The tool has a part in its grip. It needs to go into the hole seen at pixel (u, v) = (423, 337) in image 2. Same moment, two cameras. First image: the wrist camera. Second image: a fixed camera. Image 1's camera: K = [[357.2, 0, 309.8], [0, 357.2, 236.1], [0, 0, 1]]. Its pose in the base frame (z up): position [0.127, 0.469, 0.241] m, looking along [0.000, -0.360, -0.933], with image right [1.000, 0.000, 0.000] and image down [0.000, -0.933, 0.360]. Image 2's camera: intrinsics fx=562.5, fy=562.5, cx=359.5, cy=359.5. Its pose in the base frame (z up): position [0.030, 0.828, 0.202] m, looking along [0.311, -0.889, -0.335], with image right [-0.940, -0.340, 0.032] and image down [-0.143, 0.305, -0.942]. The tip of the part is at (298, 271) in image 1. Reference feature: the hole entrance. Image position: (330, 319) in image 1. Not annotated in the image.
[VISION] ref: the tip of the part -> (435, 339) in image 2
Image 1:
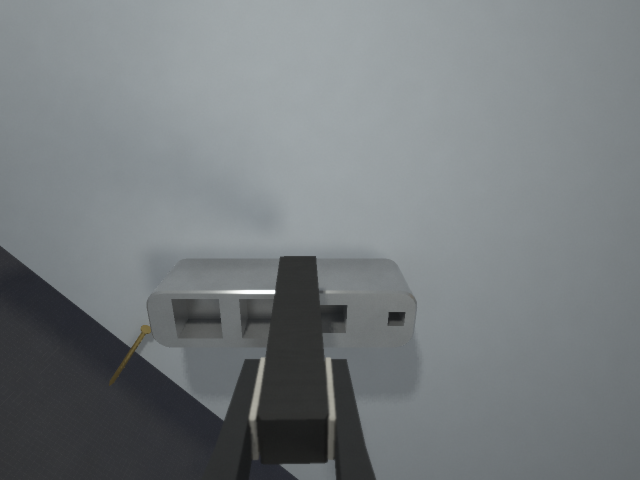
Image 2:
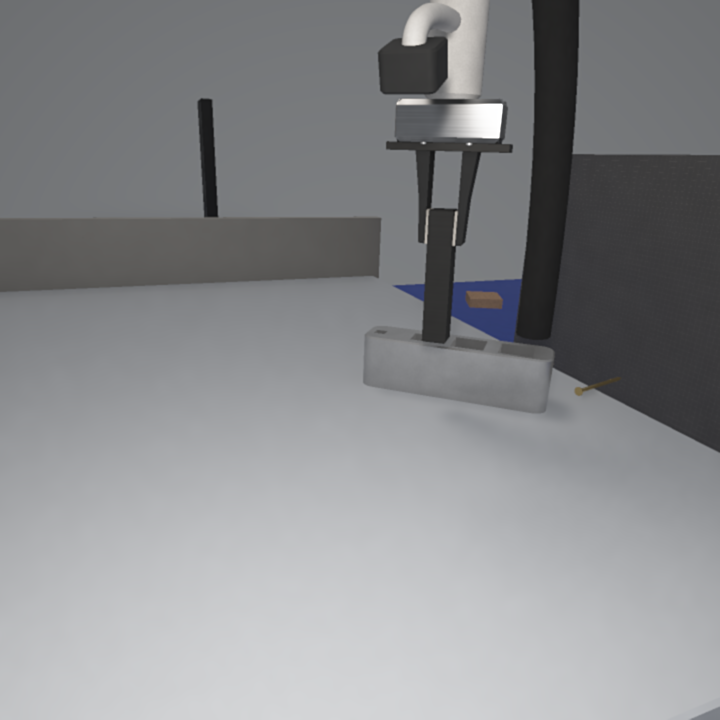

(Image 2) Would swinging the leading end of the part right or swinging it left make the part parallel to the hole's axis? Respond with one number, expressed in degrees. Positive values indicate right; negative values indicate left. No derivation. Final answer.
-1
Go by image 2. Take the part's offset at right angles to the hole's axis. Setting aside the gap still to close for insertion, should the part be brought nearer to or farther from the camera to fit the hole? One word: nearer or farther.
farther
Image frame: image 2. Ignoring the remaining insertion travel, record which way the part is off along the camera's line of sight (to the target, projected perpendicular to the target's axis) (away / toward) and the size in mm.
Toward, 43 mm
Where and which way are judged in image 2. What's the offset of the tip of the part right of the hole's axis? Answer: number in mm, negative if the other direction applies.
11
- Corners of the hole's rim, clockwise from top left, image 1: (313, 304), (347, 304), (346, 333), (313, 333)
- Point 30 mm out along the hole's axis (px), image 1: (332, 350)
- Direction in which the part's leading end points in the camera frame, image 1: [-0.02, -0.36, 0.93]
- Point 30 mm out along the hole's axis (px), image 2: (426, 306)
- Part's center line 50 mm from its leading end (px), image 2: (439, 281)
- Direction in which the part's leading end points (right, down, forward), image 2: [-0.01, 0.94, 0.33]
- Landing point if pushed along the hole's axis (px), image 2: (434, 353)
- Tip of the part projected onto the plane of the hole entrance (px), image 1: (298, 262)
